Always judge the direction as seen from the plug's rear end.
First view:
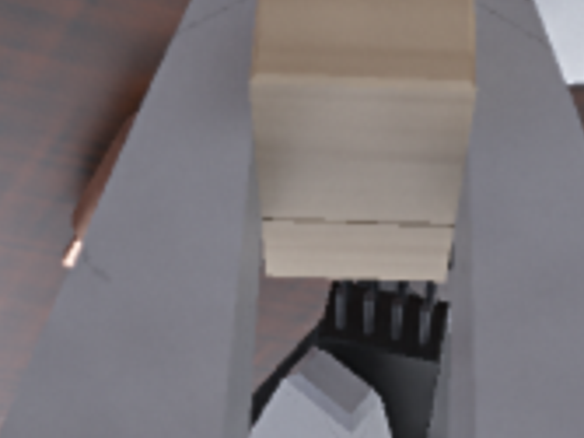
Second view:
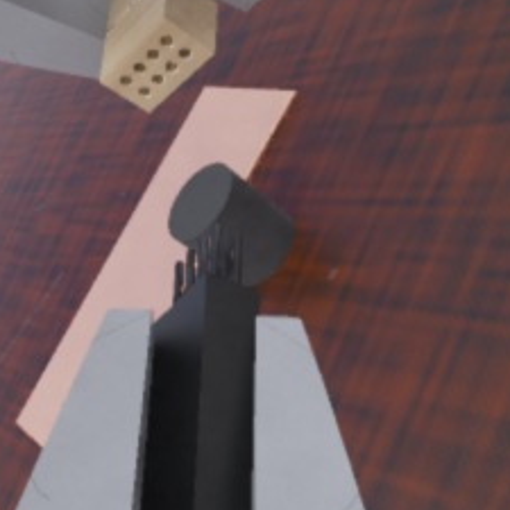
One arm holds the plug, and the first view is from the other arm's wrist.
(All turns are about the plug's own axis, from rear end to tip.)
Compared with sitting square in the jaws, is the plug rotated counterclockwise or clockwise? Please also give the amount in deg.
28 deg clockwise
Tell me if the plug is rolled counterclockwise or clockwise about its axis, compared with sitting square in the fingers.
Clockwise
